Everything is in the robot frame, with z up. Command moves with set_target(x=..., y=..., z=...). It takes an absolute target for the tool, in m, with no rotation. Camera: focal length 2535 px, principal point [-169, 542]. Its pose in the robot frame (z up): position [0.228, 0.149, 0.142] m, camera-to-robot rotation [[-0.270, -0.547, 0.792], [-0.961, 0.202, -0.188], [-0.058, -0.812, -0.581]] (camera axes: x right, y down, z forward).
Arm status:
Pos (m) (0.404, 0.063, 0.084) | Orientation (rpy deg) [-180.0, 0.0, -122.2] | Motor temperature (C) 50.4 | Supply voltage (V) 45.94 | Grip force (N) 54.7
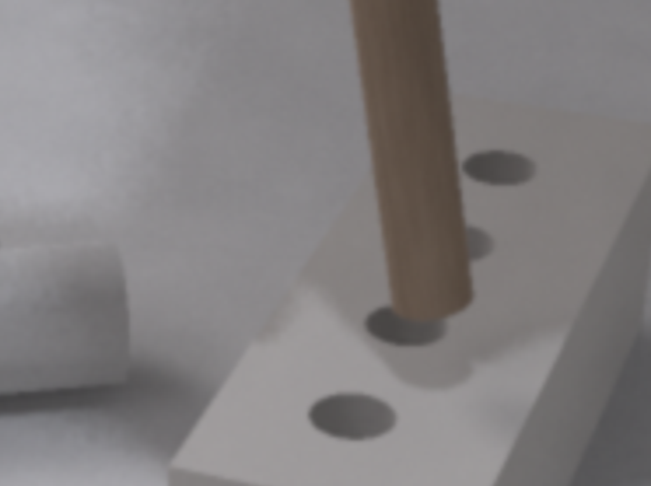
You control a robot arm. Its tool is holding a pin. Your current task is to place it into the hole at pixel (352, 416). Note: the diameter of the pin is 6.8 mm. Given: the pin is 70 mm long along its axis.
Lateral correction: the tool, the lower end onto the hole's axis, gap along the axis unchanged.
set_target(x=0.401, y=0.071, z=0.084)
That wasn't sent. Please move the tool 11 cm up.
set_target(x=0.404, y=0.063, z=0.194)
